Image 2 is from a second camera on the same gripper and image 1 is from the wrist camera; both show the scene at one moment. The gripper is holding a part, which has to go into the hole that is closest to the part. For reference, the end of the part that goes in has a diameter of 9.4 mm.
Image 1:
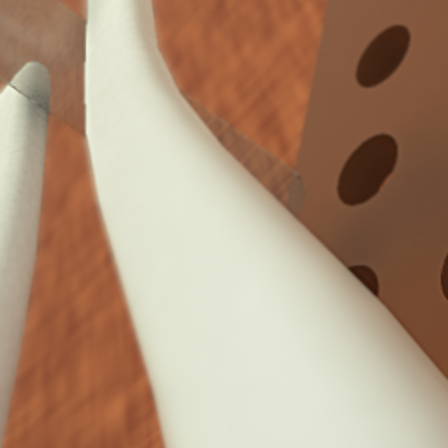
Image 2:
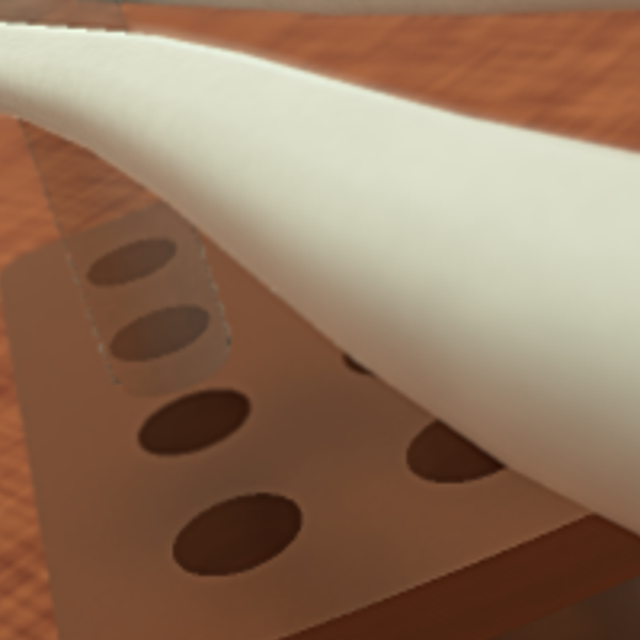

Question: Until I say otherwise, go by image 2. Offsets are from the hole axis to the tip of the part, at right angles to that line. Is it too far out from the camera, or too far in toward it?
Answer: Too far out from the camera, 6 mm.
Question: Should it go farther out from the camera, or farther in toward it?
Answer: Farther in toward the camera, 6 mm.
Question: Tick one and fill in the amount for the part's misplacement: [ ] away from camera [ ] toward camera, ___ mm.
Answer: Away from camera, 6 mm
